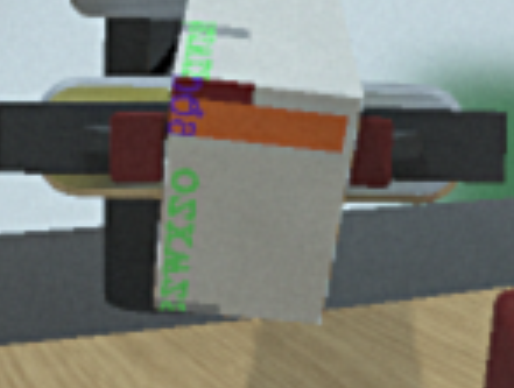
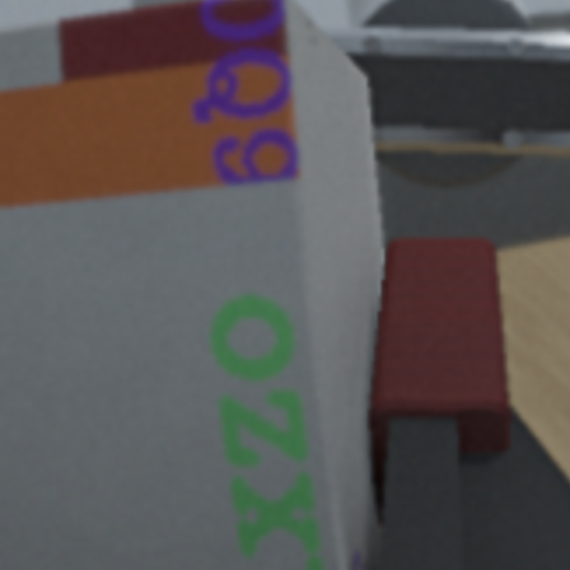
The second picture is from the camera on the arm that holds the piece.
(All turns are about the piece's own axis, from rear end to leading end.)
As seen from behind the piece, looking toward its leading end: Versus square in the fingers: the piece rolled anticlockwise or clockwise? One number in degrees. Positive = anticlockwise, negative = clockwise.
+5.6
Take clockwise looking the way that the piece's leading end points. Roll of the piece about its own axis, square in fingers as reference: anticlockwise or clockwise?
Anticlockwise
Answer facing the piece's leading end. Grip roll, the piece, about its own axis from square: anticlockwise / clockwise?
Clockwise
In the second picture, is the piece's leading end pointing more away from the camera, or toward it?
Away
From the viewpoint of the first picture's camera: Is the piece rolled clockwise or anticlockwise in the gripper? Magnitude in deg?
5.6° clockwise
